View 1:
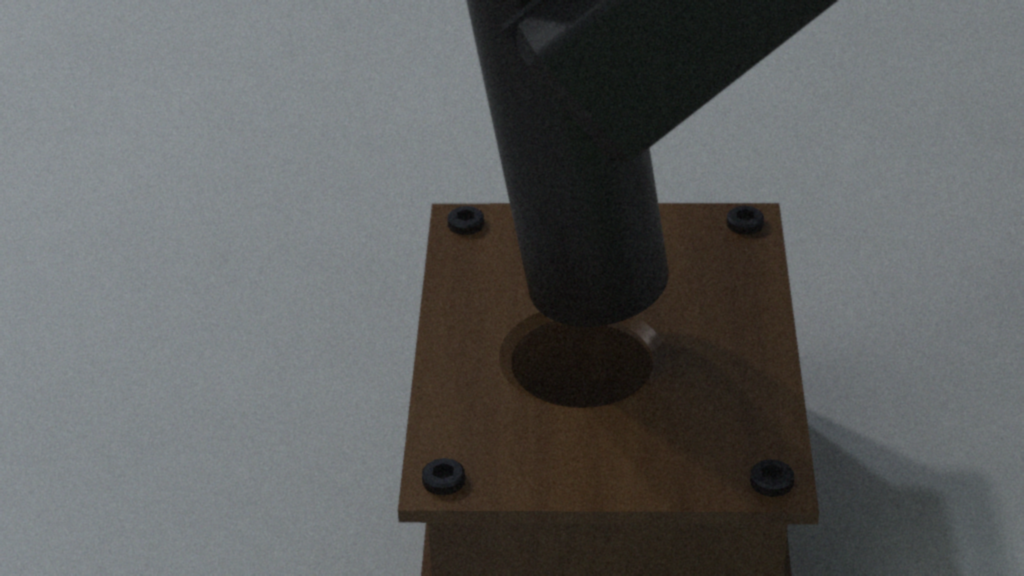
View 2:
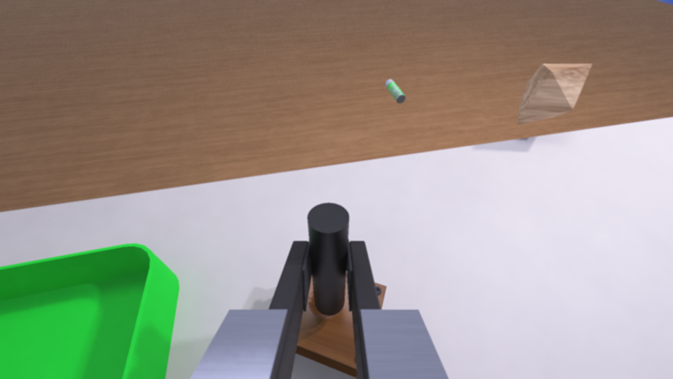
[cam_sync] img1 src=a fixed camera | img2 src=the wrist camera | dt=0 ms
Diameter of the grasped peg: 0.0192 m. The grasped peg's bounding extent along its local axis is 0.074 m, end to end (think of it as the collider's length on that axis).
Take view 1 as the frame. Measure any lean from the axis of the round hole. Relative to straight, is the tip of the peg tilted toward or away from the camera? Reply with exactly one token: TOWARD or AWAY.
AWAY

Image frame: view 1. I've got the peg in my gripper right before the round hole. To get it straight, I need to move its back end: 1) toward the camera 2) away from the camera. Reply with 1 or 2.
2

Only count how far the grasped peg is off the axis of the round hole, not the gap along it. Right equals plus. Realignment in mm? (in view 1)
-2.3 mm

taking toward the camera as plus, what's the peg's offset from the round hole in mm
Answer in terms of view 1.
-3.6 mm

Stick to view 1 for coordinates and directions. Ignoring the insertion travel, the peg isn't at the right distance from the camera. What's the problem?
It's too far from the camera.
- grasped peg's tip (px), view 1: (598, 280)
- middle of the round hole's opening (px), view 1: (581, 355)
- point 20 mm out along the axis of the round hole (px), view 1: (581, 237)
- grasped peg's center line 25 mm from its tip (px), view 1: (570, 130)
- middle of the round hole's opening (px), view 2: (325, 301)
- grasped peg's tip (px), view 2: (329, 300)
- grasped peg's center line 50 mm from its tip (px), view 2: (328, 250)
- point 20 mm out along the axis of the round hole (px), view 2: (324, 289)
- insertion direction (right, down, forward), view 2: [0.00, 0.67, 0.74]
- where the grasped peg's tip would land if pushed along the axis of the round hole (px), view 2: (329, 306)
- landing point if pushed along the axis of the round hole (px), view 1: (598, 338)
